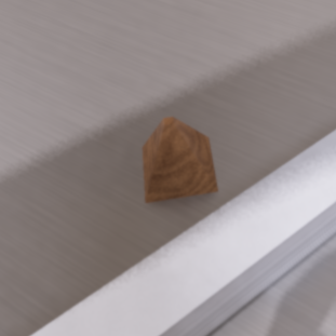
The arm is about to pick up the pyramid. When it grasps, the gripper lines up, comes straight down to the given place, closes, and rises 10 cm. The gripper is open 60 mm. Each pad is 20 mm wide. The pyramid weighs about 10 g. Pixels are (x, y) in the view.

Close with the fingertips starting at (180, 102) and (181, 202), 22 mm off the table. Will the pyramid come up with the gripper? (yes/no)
yes
